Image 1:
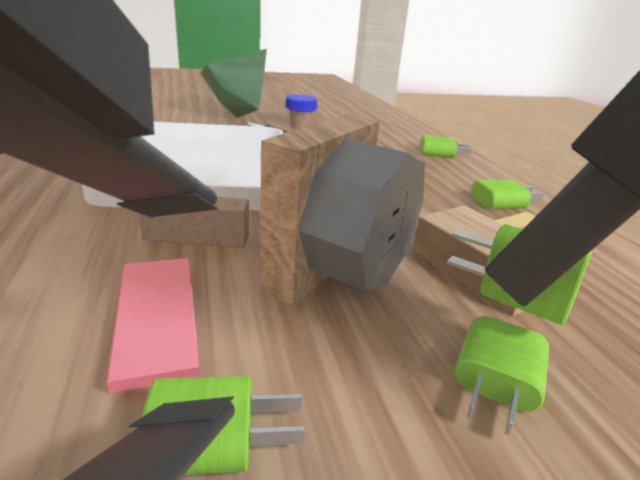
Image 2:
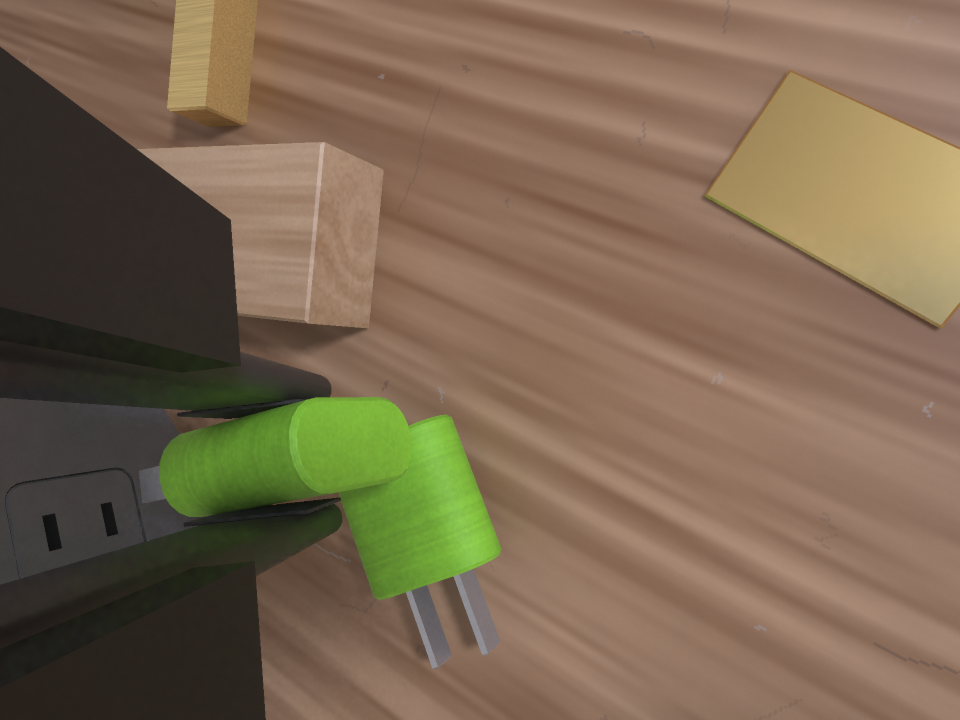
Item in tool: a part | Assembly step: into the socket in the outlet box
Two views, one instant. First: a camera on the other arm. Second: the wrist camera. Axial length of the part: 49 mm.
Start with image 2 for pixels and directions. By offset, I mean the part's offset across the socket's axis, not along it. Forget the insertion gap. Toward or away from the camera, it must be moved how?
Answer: Toward the camera

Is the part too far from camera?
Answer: Yes

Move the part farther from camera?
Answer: No

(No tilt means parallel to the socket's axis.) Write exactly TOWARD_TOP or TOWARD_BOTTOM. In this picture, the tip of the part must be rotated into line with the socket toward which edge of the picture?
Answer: TOWARD_BOTTOM

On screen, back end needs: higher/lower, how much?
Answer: Higher, 5°

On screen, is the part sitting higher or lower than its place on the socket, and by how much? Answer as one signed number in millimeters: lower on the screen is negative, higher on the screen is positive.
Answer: +1.9 mm

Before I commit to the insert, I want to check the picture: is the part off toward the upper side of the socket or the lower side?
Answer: It's off toward the upper side in the picture.

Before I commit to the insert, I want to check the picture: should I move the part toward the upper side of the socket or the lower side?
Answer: Move it toward the lower side in the picture.

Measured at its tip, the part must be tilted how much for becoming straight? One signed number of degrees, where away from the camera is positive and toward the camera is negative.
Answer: -3°

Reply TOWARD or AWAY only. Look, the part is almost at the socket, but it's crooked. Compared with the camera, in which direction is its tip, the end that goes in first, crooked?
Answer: AWAY

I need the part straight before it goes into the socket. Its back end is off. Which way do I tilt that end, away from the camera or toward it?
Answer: Away from the camera.

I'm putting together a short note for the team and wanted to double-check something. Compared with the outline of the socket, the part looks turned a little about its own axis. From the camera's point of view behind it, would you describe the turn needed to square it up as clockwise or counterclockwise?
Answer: Counterclockwise
